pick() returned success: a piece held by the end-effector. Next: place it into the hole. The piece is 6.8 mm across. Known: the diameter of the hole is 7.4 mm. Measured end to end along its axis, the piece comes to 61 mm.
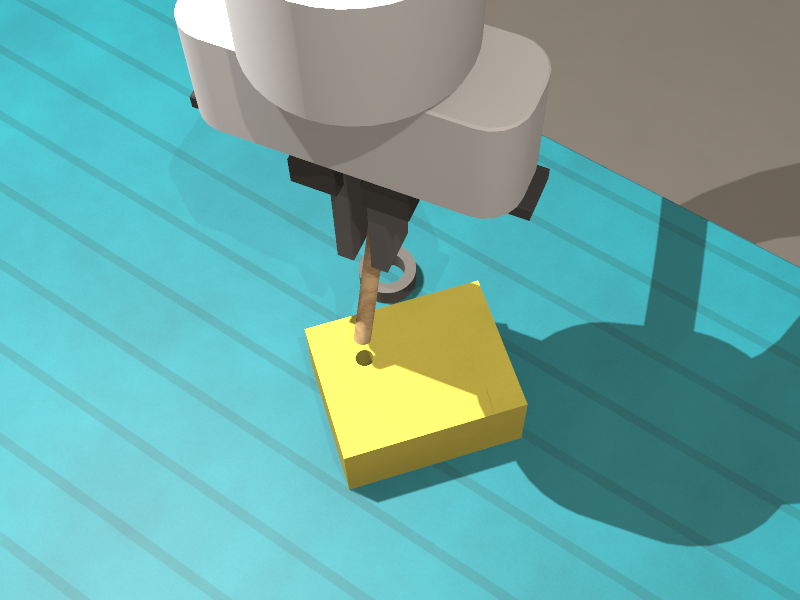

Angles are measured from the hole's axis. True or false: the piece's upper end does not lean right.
false

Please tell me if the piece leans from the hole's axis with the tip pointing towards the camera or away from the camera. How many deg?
Towards, 15°

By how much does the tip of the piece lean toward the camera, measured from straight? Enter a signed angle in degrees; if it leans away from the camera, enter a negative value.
15°

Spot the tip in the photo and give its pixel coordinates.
(362, 339)

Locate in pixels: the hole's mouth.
(364, 358)

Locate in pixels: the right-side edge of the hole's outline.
(373, 357)

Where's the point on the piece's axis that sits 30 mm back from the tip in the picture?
(369, 284)

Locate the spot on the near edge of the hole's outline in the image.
(365, 366)

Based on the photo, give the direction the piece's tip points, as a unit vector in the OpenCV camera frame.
[-0.11, 0.71, 0.69]

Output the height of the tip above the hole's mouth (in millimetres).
16.5 mm

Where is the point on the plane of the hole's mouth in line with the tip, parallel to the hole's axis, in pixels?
(364, 357)
